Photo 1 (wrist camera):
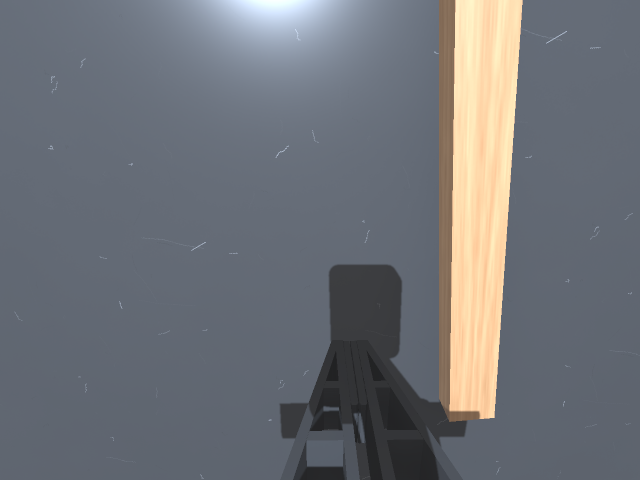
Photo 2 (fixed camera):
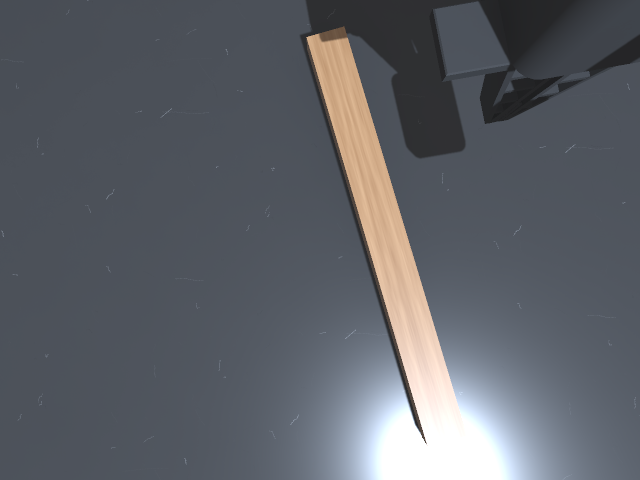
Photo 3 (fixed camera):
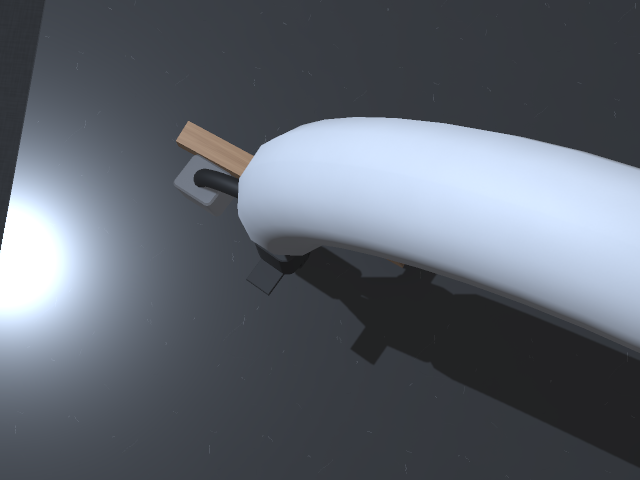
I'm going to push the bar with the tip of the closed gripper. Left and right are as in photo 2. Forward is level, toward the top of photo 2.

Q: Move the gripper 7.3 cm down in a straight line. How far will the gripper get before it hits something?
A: About 6.6 cm
